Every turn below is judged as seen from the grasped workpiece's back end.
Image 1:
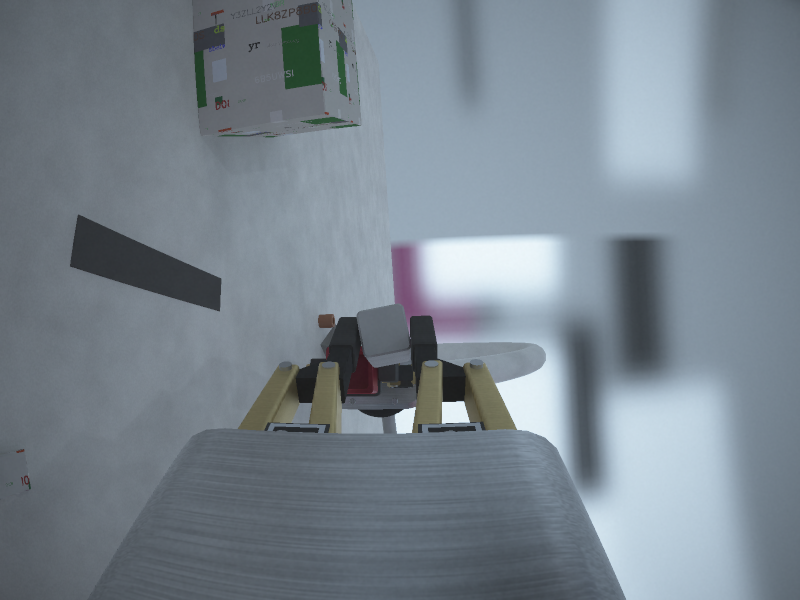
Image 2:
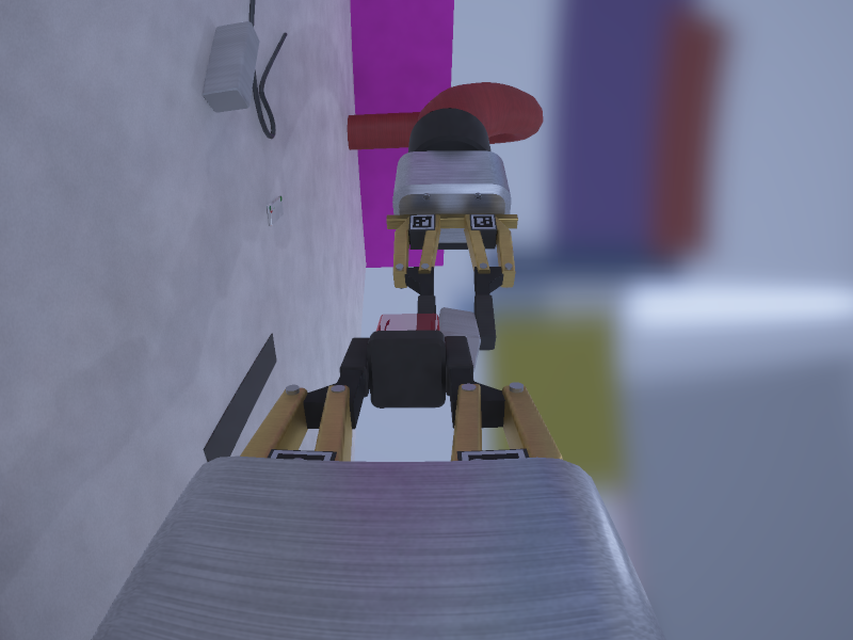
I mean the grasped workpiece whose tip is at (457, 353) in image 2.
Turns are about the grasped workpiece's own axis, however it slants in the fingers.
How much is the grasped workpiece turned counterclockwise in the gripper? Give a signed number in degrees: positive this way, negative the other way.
10.3
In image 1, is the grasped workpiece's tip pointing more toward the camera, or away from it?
away
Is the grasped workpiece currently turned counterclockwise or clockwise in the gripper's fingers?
counterclockwise
